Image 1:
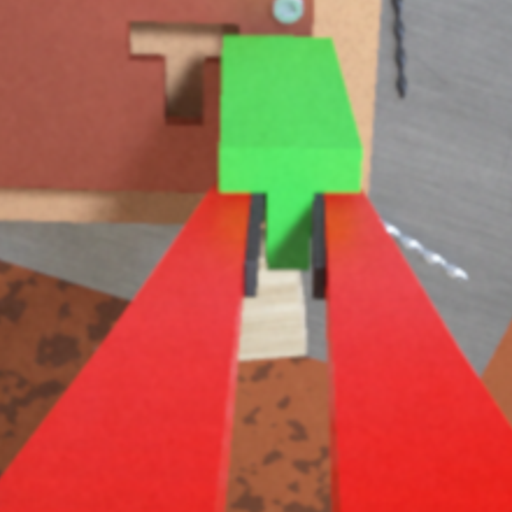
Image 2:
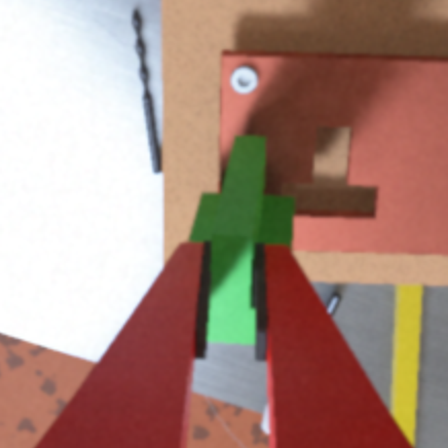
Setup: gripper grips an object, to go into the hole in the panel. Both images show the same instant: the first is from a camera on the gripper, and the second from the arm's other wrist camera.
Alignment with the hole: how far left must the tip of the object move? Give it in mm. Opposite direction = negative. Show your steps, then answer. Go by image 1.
Tip at [276, 87], hole at [183, 75]
Gap along the axis ≈ 5.8 mm
Pushed straight in, it lands at [277, 77]
Its miss has a component of 92.5 px right
Scale that way ≈ 4.68 px/mm
Offset = 92.5 / 4.68 = 19.8 mm
Final answer: +19.8
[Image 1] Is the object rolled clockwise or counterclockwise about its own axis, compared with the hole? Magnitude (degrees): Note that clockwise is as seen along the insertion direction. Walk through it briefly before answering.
Across its tip, its midline runs from [223, 86] to [329, 87]
Matched to the hole, that would run from [223, 86] to [329, 87]
So it's rolled about 0°
Final answer: 0°
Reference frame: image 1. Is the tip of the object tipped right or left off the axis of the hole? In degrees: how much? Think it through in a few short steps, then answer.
Tip at [276, 87]
50 mm back along its center line: [288, 199]
If it were straight, that would be at [269, 199]
The difference has a component of 19.3 px right
At about 6.09 px/mm, that's 19.3 / 6.09 = 3.2 mm
Its back end leans asin(3.2 / 50) = 4° that way, so its tip points left
Final answer: left, 4°
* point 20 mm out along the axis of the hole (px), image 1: [172, 111]
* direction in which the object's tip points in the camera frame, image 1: [-0.05, -0.40, 0.92]
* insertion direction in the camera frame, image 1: [0.02, -0.40, 0.92]
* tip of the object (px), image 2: [248, 180]
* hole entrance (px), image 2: [331, 173]
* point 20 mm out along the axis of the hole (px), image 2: [339, 206]
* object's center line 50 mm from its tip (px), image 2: [231, 280]
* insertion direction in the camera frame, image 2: [0.02, -0.40, 0.92]
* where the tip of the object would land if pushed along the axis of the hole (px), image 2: [248, 171]
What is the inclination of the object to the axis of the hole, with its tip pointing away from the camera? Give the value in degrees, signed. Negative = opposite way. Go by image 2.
+1
